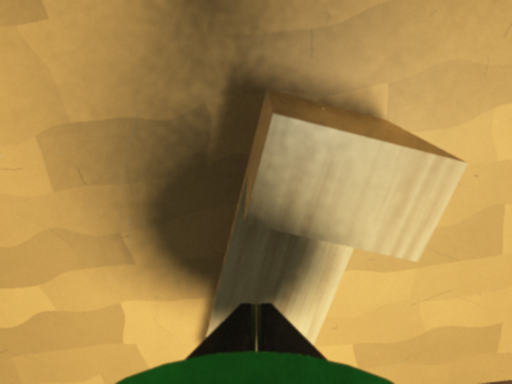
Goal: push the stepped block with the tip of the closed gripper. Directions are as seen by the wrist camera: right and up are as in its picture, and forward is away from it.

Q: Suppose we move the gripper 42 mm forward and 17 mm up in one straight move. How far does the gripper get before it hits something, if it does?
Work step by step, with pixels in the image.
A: Path of the gripper's tip: (256, 318) to (256, 247)
Height above the table: 52 mm to 6 mm
After 35 mm, a finger hits the stepped block at (257, 272).
Answer: About 35 mm
